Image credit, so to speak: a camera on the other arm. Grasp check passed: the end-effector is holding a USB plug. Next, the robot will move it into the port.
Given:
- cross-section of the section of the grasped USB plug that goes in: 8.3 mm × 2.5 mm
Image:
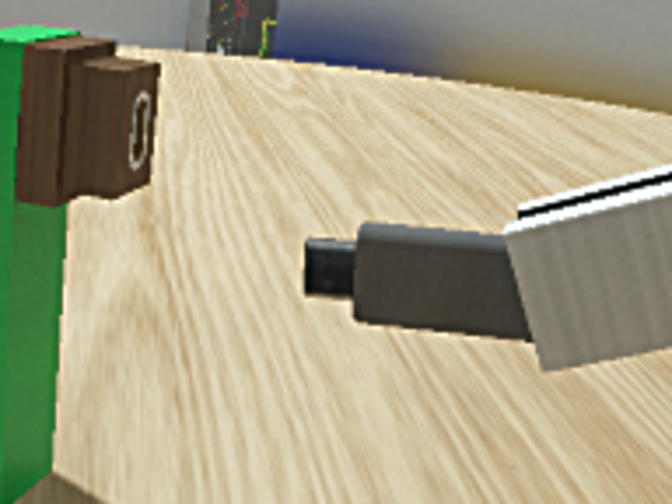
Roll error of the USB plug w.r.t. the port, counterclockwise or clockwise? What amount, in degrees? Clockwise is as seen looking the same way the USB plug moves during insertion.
Clockwise, 2°
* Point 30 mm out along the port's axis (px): [355, 171]
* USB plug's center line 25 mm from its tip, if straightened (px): [488, 310]
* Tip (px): [304, 266]
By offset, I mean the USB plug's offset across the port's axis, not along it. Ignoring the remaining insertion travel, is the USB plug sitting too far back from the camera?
Yes.
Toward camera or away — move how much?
5.6 mm toward the camera.
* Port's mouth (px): [139, 130]
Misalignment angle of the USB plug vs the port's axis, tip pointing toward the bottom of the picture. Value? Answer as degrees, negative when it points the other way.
+7
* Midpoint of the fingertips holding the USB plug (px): [532, 284]
